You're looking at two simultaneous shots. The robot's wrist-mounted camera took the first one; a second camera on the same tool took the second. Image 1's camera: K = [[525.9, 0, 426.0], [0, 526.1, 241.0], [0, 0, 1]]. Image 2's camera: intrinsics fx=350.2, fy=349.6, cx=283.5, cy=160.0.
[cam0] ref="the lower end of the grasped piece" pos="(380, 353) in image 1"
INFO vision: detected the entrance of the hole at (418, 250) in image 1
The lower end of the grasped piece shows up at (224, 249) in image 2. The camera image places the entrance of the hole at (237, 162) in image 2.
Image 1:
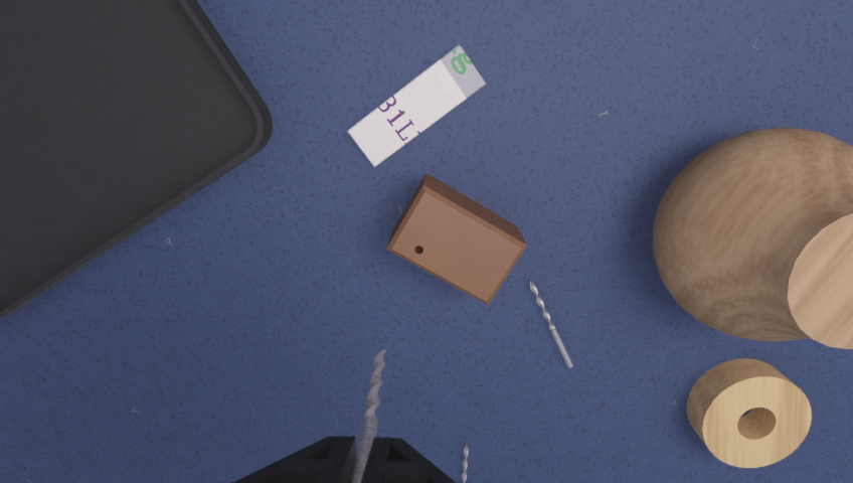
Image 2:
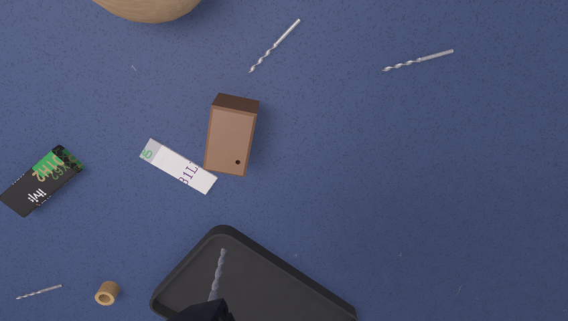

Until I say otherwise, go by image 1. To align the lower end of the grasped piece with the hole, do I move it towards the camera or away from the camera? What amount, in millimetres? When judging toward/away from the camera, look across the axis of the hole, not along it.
towards, 1 mm
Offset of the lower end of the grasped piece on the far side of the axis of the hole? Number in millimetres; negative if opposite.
1
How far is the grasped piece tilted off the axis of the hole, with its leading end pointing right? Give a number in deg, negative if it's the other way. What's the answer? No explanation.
-2.0
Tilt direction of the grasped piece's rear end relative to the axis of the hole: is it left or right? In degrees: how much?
right, 2.0 degrees
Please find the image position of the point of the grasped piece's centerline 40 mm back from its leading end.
(364, 459)
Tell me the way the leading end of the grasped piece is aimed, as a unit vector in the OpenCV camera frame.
[-0.01, -0.27, 0.96]
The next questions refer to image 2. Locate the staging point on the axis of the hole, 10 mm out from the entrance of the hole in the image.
(236, 168)
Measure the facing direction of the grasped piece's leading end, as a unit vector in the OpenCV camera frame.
[0.00, -0.40, 0.92]
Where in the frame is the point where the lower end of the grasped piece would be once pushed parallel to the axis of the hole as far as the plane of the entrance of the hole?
(241, 169)
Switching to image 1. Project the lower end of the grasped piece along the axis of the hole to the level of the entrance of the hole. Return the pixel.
(404, 250)
